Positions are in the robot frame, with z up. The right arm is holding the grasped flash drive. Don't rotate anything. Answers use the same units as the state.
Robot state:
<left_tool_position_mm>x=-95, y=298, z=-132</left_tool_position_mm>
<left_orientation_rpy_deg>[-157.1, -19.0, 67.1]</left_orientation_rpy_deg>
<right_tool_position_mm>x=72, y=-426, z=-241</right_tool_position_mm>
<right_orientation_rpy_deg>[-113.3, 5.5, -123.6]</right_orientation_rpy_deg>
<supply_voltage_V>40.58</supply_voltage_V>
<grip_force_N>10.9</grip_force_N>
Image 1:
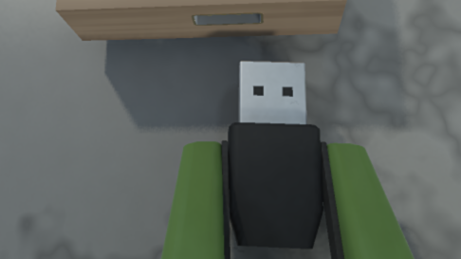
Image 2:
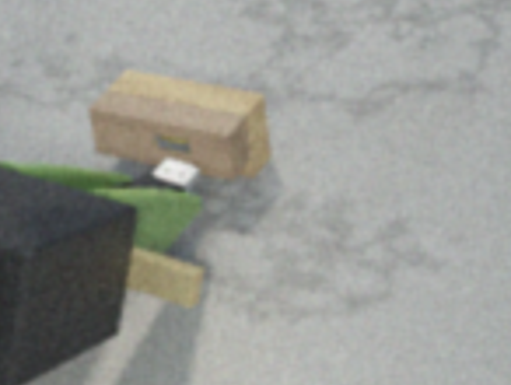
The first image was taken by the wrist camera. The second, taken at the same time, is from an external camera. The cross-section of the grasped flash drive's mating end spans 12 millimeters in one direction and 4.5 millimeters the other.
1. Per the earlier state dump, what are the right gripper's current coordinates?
x=72, y=-426, z=-241
